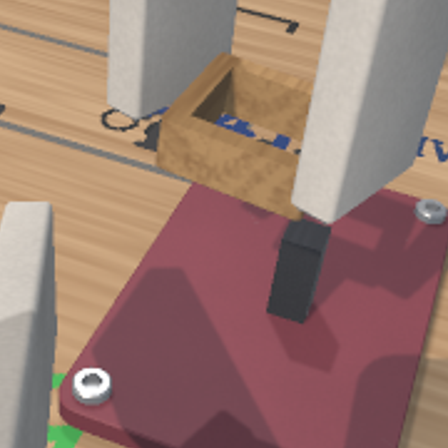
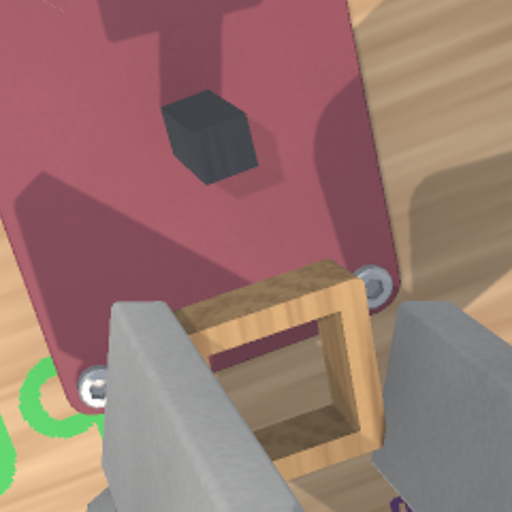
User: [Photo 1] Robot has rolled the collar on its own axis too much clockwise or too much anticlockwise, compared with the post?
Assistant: clockwise

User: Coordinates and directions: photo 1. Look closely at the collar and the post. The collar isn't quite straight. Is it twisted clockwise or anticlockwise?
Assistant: clockwise

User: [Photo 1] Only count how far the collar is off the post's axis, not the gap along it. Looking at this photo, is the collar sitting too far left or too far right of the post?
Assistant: It's sitting too far left.

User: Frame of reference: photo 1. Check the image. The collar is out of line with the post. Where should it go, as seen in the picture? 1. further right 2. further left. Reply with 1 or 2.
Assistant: 1

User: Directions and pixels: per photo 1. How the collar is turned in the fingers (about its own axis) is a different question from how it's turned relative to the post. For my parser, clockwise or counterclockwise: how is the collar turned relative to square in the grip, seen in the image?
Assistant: counterclockwise

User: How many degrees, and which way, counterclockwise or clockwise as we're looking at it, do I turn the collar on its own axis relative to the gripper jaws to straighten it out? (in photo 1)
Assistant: 18 degrees clockwise

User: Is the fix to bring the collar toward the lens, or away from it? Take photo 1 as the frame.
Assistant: Away from the lens, 17.3 mm.

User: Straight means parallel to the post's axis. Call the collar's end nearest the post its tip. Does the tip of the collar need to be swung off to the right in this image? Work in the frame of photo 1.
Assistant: Yes.

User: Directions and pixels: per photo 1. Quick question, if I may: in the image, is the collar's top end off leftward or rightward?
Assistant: It is off 3° rightward.

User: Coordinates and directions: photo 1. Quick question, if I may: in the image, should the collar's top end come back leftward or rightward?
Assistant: It should come back 3° leftward.
